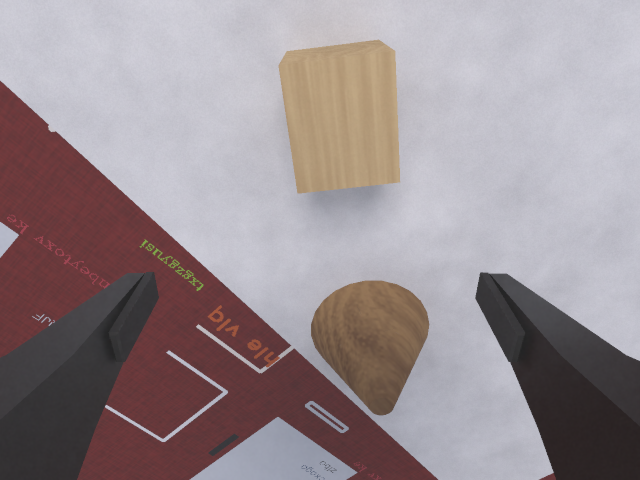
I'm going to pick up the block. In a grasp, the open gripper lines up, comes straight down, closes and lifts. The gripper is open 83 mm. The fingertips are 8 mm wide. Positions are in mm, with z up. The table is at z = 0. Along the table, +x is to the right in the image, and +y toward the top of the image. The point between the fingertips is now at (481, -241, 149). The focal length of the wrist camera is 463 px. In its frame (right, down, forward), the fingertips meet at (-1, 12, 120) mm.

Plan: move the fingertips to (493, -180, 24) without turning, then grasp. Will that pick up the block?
No

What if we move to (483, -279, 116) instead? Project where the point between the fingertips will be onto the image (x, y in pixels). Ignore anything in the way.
(323, 321)

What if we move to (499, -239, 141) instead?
(383, 260)
